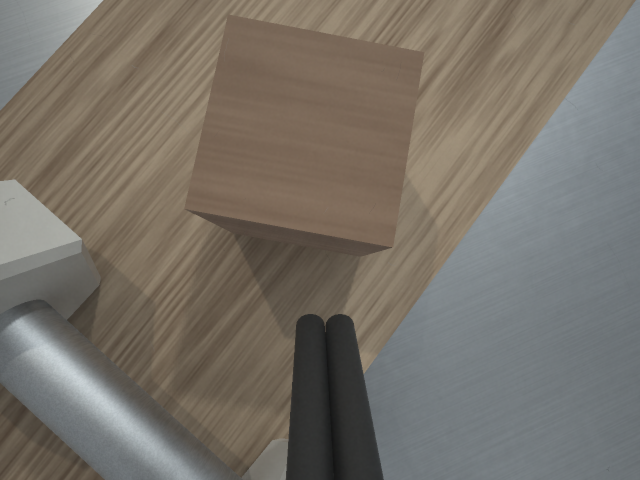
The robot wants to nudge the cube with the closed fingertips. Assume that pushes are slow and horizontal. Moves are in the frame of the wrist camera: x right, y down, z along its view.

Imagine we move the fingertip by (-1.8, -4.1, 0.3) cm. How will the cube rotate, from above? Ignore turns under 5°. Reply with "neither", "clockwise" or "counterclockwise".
clockwise

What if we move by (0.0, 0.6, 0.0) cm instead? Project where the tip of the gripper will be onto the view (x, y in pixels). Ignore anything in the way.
(324, 357)

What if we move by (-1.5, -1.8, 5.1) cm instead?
(287, 261)

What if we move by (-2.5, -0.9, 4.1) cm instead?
(262, 287)

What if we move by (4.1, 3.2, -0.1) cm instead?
(470, 452)

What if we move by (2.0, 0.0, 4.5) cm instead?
(370, 306)

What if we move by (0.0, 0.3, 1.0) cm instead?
(324, 336)

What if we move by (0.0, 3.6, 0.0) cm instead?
(324, 462)
